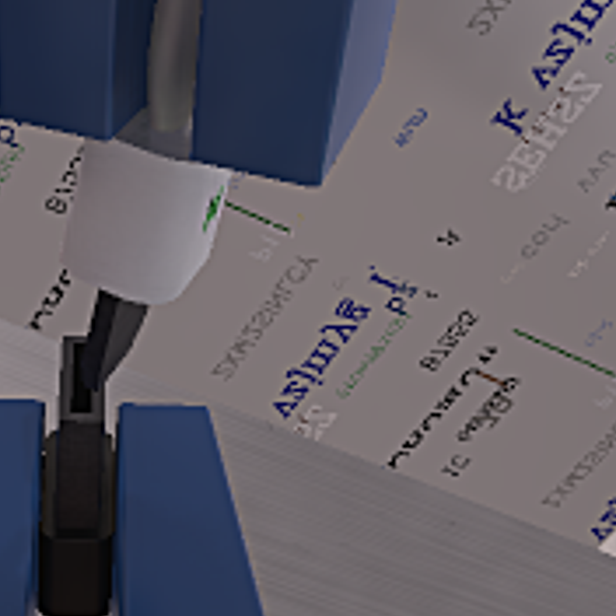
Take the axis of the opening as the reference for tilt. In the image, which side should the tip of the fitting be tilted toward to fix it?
Right
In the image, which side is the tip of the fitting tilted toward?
Left
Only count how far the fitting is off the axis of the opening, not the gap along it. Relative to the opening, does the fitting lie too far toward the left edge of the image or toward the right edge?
It lies too far toward the right edge.
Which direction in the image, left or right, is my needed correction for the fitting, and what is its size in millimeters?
Left, 2.3 mm
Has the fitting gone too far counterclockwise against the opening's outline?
No
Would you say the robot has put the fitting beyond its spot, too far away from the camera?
No
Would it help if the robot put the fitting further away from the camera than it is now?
Yes
